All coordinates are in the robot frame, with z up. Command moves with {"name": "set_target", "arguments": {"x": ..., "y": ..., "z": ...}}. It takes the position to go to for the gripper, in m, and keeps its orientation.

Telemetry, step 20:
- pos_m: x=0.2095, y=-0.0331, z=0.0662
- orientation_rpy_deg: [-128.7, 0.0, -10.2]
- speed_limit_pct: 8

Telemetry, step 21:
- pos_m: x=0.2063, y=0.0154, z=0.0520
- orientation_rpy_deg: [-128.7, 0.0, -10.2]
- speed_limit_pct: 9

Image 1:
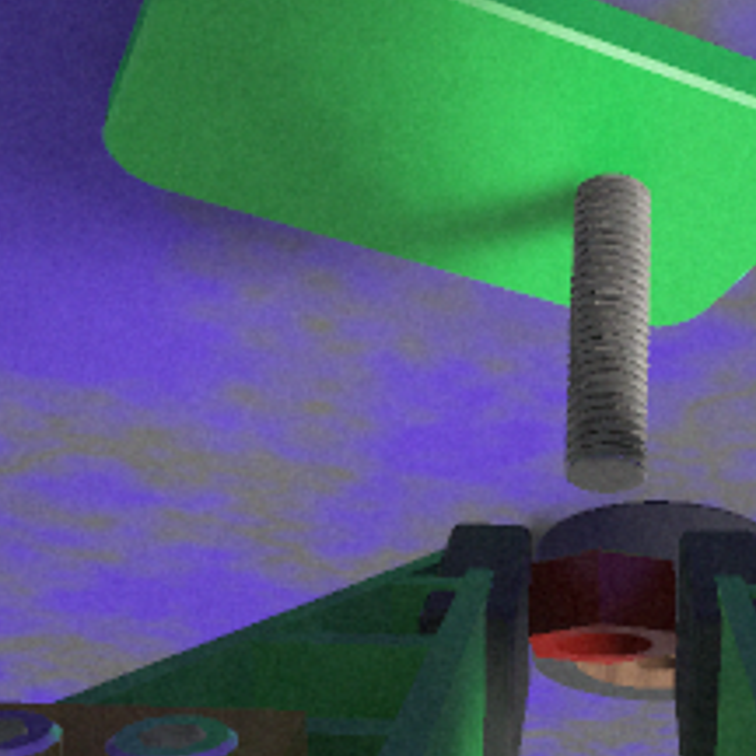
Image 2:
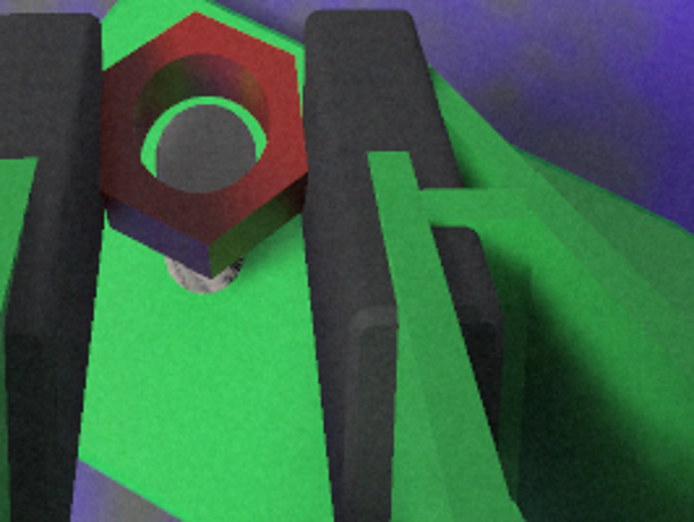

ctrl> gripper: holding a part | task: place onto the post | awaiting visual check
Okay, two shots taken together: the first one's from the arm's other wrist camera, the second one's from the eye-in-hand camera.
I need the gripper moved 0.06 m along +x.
{"name": "set_target", "arguments": {"x": 0.2663, "y": 0.0154, "z": 0.0520}}
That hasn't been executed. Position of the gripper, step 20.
x=0.2095, y=-0.0331, z=0.0662
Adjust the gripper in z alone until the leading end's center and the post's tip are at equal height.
{"name": "set_target", "arguments": {"x": 0.2063, "y": 0.0154, "z": 0.0409}}
